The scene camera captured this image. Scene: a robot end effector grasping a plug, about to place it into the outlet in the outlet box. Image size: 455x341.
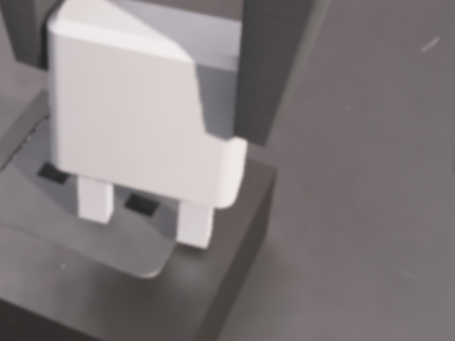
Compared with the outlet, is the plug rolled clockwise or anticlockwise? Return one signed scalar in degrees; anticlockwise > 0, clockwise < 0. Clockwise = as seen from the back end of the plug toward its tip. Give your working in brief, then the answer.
Across its tip, its midline runs from [82, 211] to [207, 242]
Matched to the outlet, that would run from [85, 204] to [205, 249]
So it's rolled about 8° anticlockwise
Answer: 8
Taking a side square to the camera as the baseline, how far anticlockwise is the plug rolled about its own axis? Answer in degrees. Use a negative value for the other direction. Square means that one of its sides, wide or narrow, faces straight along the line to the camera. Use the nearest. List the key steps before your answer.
Across its tip, its midline runs from [82, 211] to [207, 242]
Square to the camera, that would run from [78, 223] to [209, 229]
So it's rolled about 15° clockwise
Answer: -15
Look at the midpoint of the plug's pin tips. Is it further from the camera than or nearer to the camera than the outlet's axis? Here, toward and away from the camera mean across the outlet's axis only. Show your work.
Tip at [144, 226], outlet at [97, 188]
Gap along the axis ≈ 1.8 mm
Pushed straight in, it lands at [143, 232]
Its miss has a component of 42.5 px nearer to the camera
Scale that way ≈ 3.43 px/mm
Offset = 42.5 / 3.43 = 12.4 mm
Answer: nearer
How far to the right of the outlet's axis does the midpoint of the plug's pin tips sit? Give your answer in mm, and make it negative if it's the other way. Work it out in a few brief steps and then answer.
Tip at [144, 226], outlet at [97, 188]
Gap along the axis ≈ 1.8 mm
Pushed straight in, it lands at [143, 232]
Its miss has a component of 47.7 px to the right
Scale that way ≈ 4.53 px/mm
Offset = 47.7 / 4.53 = 10.5 mm
Answer: 10.5
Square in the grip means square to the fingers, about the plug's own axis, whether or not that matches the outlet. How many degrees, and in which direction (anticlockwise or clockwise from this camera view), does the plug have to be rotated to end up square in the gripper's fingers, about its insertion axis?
9°, clockwise
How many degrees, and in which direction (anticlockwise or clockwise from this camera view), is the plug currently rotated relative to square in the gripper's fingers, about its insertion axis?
9°, anticlockwise
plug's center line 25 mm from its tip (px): [148, 142]
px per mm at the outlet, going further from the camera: 3.3
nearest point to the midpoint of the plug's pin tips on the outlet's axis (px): [97, 183]
